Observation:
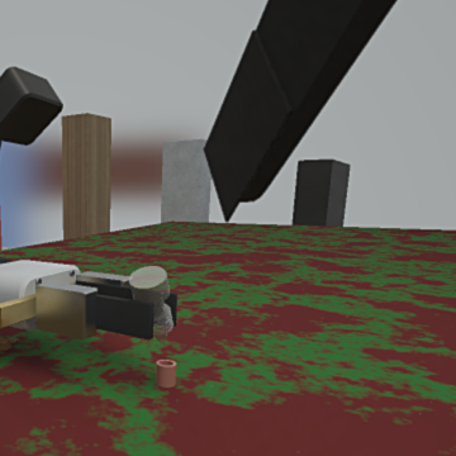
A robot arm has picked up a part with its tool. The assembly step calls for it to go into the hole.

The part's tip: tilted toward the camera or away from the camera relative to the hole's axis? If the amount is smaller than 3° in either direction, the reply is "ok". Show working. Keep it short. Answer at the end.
If it were straight, the part would be seen about 72° from end-on
It's seen about 47° from end-on
Its top leans 72 - 47 = 25° toward the camera, so its tip points away from the camera
Answer: away

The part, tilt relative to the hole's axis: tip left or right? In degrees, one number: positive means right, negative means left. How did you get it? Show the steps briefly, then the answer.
Tip at [161, 339]
30 mm back along its center line: [152, 299]
If it were straight, that would be at [163, 288]
The difference has a component of 10.1 px left
At about 1.85 px/mm, that's 10.1 / 1.85 = 5.5 mm
Its top leans asin(5.5 / 30) = 11° that way, so its tip points right
Answer: +11

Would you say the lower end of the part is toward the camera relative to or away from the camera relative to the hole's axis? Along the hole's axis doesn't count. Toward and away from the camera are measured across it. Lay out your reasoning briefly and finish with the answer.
Tip at [161, 339], hole at [166, 363]
Gap along the axis ≈ 12.4 mm
Pushed straight in, it lands at [160, 359]
Its miss has a component of 3.3 px away from the camera
Scale that way ≈ 0.63 px/mm
Offset = 3.3 / 0.63 = 5.2 mm
Answer: away
